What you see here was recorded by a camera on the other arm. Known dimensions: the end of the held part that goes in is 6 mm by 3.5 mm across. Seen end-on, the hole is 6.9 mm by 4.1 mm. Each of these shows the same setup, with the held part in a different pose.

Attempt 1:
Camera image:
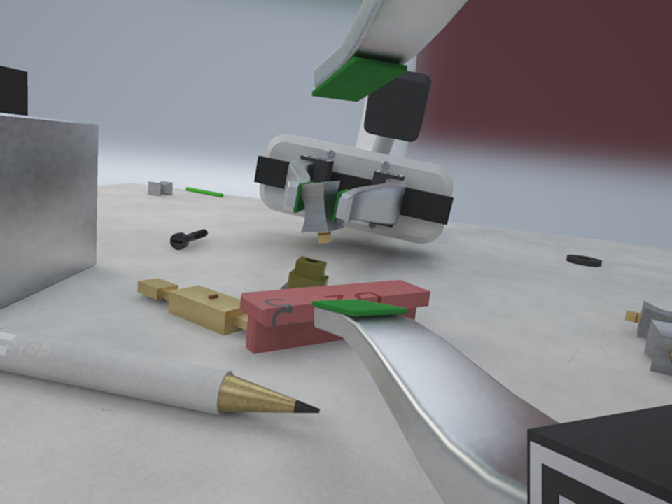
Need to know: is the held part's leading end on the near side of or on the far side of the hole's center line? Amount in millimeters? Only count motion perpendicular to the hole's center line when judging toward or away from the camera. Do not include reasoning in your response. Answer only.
1 mm to the near side
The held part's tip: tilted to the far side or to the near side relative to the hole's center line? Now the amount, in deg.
3.6° to the near side
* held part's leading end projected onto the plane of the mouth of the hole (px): [320, 262]
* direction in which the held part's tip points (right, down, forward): [0.09, 0.98, 0.15]

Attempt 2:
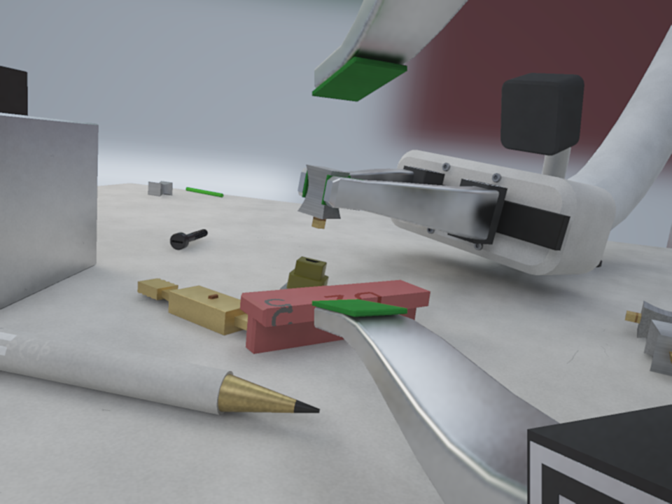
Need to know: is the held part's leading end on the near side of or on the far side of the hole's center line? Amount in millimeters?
1 mm to the far side
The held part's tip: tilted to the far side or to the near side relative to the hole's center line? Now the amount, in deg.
0.0°
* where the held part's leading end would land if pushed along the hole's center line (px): [310, 260]
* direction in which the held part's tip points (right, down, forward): [-0.20, 0.96, 0.21]

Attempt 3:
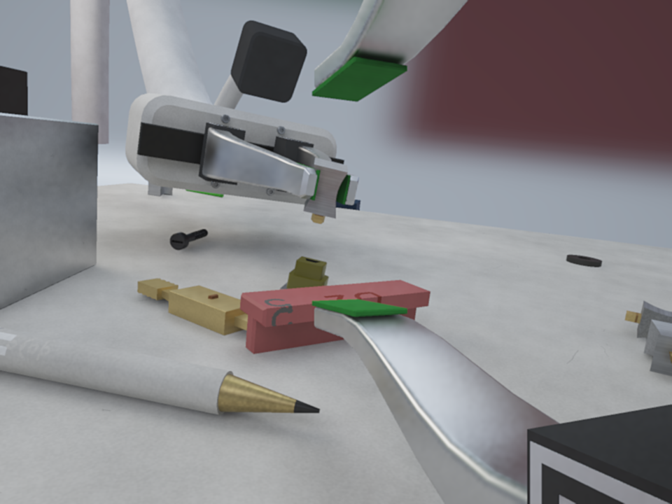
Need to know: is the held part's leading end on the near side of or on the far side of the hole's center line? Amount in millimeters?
1 mm to the far side
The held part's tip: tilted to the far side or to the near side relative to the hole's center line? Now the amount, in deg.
9.3° to the far side
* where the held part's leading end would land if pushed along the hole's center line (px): [309, 259]
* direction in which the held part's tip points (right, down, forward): [-0.24, 0.90, 0.36]

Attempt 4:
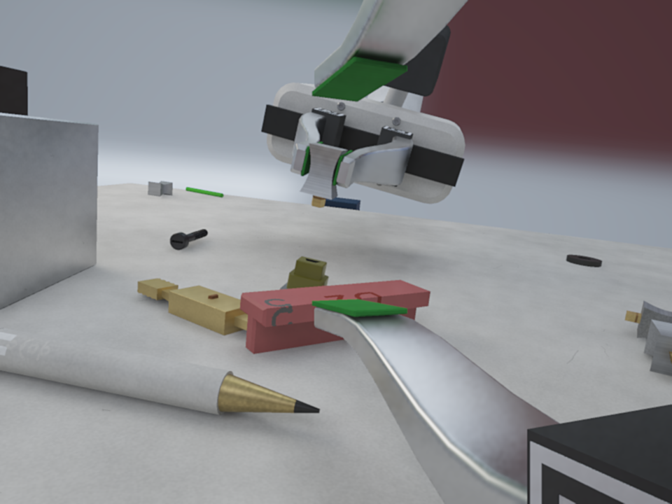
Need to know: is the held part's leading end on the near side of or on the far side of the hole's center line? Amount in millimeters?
1 mm to the far side
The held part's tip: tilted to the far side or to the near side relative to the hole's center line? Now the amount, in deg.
2.7° to the far side
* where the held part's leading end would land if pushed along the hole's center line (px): [306, 259]
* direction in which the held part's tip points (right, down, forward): [-0.21, 0.94, 0.25]

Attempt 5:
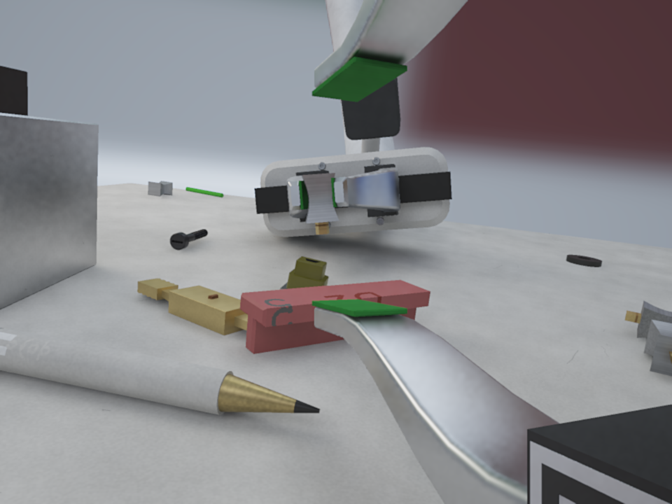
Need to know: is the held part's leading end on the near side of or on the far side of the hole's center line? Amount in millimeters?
3 mm to the far side
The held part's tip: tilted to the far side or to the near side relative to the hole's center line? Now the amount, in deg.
6.5° to the near side
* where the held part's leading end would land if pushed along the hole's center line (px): [317, 260]
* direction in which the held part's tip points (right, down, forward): [0.08, 0.99, 0.10]

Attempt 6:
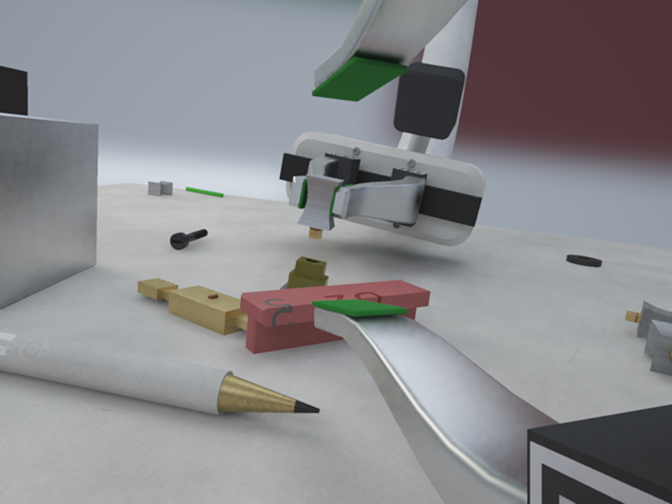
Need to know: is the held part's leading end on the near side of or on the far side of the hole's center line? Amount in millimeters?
5 mm to the near side
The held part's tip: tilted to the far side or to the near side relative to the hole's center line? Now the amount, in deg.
1.1° to the far side
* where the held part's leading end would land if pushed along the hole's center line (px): [308, 262]
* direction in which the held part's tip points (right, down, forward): [-0.20, 0.95, 0.23]

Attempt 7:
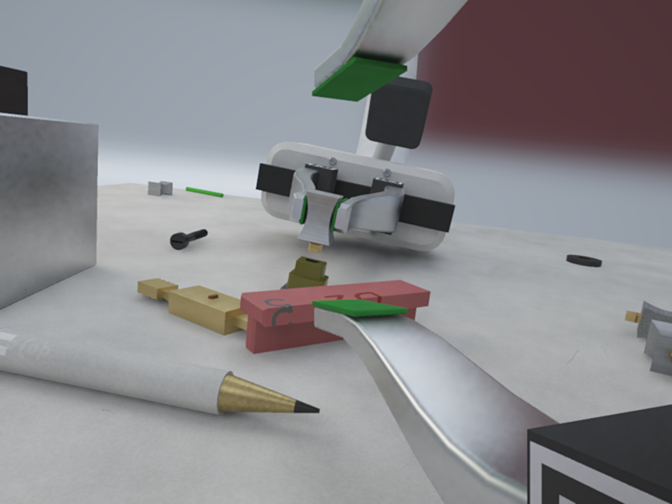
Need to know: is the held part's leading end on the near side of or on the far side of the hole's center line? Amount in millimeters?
0 mm
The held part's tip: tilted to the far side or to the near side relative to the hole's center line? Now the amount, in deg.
0.0°
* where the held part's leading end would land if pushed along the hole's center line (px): [312, 260]
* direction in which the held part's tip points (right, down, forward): [-0.20, 0.96, 0.21]

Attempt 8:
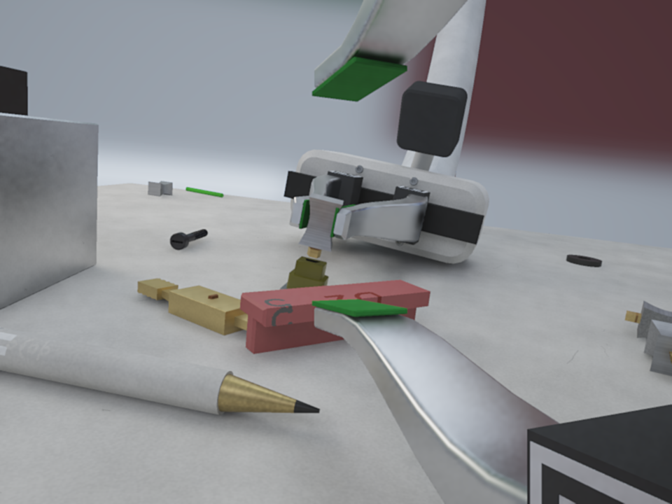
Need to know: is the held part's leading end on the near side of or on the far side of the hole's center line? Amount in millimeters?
3 mm to the near side
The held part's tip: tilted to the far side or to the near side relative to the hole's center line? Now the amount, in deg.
1.4° to the far side
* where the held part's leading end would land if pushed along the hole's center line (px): [311, 262]
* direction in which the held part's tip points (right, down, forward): [-0.23, 0.94, 0.23]
